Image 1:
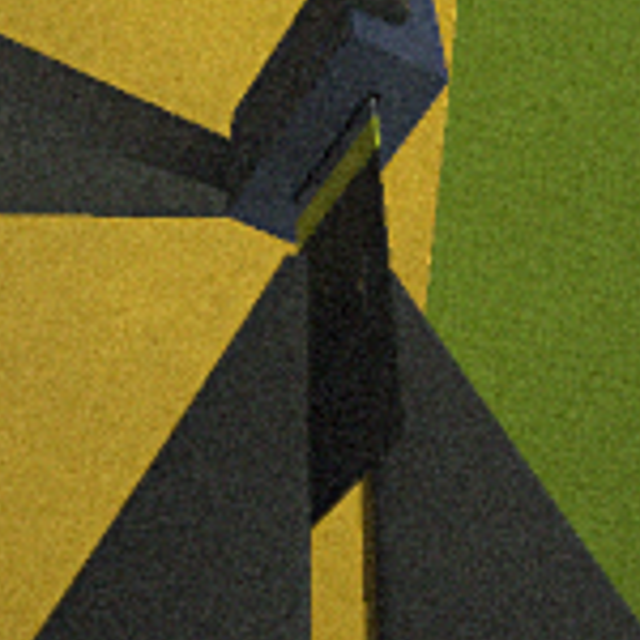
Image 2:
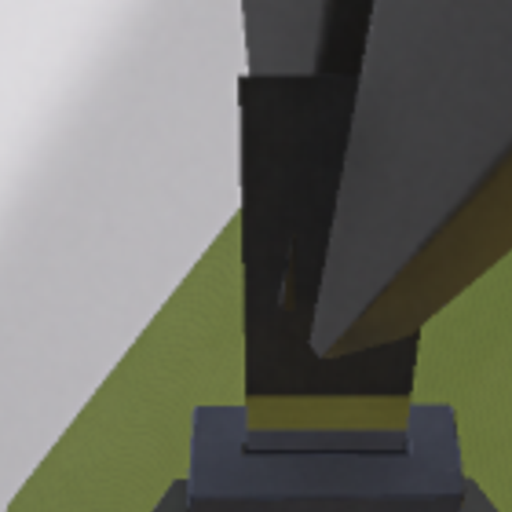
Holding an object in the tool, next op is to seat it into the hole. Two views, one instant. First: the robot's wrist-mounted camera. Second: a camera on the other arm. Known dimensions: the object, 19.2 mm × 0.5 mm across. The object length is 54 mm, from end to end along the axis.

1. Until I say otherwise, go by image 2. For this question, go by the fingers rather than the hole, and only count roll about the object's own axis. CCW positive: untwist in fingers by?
+28°
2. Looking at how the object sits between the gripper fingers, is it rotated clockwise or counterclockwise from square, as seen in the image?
Clockwise
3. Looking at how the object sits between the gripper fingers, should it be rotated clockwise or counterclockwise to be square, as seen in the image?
Counterclockwise
